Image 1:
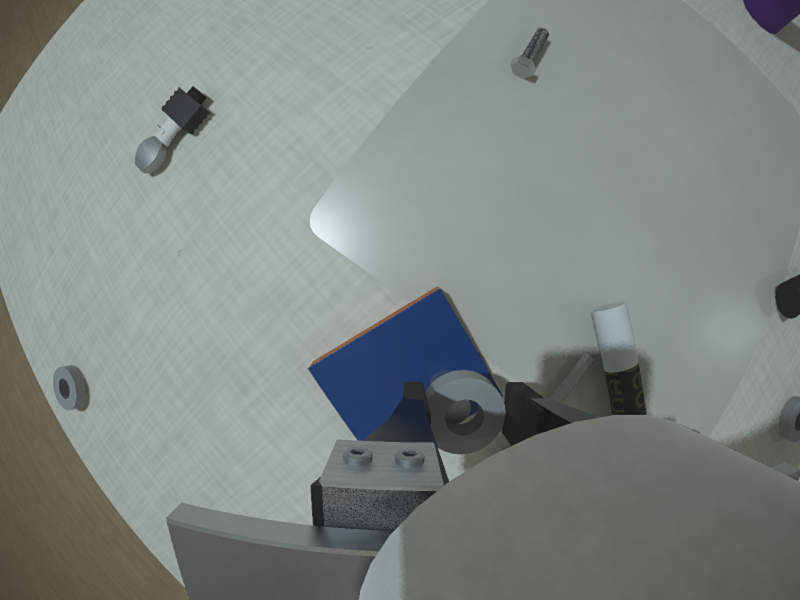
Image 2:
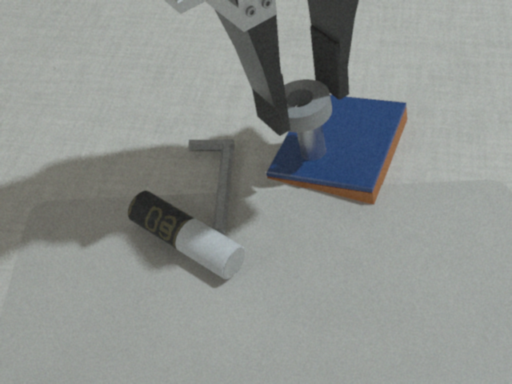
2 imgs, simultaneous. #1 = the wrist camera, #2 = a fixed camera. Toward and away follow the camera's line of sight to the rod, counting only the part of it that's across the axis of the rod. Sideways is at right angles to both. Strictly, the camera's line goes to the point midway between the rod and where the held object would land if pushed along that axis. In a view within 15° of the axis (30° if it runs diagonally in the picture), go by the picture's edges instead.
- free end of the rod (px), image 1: (452, 408)
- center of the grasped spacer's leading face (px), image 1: (460, 407)
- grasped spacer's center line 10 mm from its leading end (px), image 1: (464, 417)
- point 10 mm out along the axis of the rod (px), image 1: (456, 418)
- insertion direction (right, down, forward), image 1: [0.01, -0.11, 0.99]
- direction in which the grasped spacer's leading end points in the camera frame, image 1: [-0.02, -0.11, 0.99]
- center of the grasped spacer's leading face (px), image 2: (302, 112)
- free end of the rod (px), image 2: (306, 110)
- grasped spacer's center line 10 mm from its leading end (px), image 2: (299, 98)
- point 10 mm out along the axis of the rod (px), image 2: (303, 96)
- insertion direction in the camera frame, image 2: [0.19, 0.69, 0.70]
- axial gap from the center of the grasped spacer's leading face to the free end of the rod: 0.06 cm
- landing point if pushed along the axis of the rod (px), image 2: (303, 113)
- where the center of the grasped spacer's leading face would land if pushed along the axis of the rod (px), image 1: (459, 406)
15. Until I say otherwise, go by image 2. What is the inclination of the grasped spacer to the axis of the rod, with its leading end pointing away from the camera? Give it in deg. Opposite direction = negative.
1
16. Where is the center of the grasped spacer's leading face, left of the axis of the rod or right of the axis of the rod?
left
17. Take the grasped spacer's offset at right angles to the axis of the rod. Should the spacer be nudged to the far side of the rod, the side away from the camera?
Yes
